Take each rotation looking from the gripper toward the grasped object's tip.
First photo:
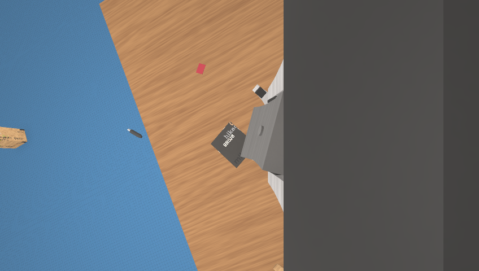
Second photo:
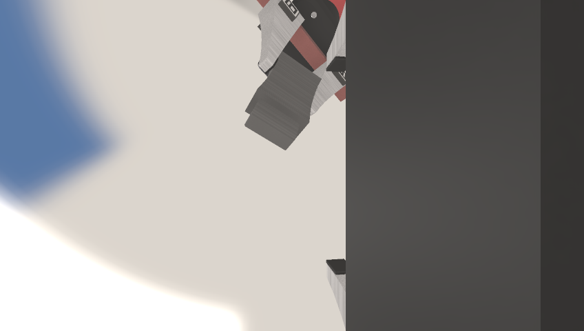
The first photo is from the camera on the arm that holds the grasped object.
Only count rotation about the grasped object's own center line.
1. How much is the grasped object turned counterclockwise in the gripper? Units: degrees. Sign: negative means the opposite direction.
-15
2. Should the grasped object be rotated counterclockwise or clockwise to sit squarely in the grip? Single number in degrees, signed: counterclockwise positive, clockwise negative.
15
